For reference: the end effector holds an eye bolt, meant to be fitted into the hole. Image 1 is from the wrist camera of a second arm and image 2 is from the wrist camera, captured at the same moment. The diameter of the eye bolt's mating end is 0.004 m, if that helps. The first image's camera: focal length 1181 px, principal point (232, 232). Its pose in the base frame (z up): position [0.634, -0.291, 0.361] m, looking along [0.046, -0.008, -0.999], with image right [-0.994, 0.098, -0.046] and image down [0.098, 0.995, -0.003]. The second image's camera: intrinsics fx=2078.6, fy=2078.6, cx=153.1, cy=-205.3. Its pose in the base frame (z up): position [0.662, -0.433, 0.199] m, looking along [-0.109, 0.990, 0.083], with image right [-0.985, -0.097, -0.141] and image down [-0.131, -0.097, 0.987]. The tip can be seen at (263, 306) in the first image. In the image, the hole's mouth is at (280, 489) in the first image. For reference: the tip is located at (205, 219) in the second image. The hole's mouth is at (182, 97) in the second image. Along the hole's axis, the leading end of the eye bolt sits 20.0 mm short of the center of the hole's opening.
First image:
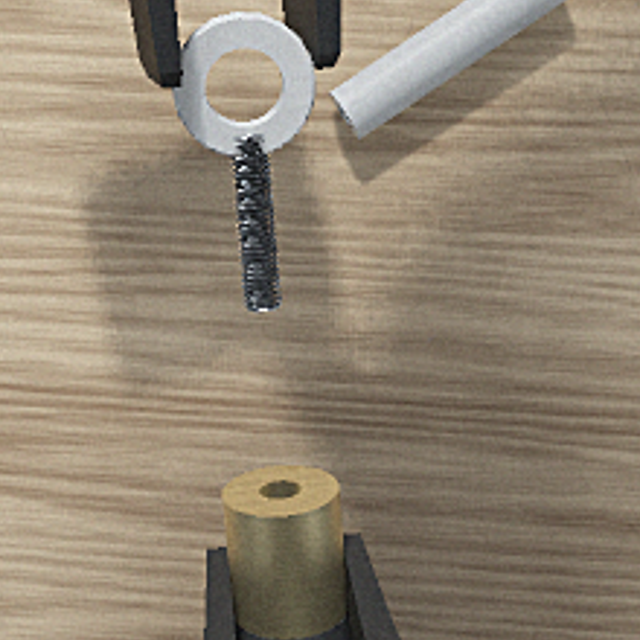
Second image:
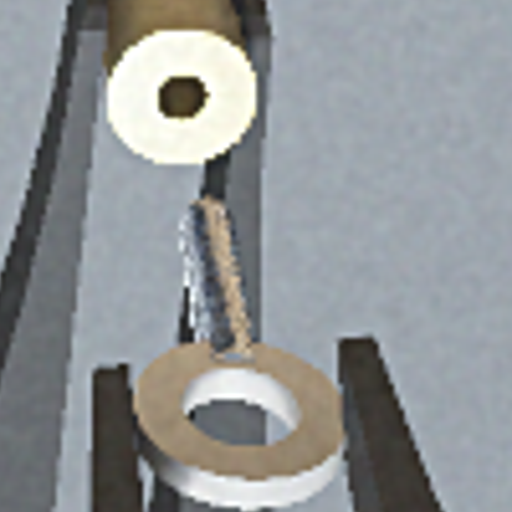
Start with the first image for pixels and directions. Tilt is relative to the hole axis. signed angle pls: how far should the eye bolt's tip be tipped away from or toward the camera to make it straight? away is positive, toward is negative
-4°
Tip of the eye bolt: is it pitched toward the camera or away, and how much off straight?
Away, 4°
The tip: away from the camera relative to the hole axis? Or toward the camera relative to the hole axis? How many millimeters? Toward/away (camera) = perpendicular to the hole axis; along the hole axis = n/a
0.0 mm
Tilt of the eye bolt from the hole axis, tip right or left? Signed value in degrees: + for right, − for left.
0
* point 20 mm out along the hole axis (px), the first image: (264, 306)
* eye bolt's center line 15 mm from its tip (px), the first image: (250, 162)
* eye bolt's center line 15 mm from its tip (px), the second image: (226, 347)
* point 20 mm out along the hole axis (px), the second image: (207, 219)
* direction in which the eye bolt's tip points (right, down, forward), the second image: [-0.07, -0.39, 0.92]
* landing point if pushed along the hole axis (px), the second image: (180, 96)
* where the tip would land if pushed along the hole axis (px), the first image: (279, 489)
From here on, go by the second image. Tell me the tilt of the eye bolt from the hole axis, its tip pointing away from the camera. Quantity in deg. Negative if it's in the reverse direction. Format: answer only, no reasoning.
-4
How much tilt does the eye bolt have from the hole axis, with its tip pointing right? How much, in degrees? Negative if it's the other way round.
1
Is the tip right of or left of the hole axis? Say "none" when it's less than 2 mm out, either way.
none
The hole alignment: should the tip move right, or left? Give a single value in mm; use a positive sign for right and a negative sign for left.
0.1
